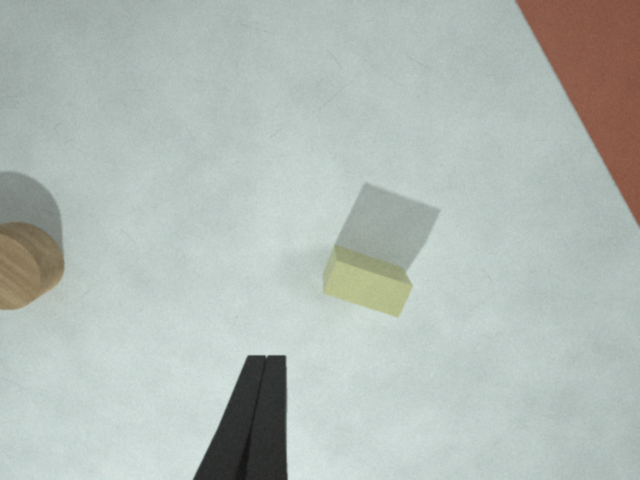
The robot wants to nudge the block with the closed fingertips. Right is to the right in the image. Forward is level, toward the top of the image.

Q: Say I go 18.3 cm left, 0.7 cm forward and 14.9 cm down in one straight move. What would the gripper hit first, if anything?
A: The cylinder
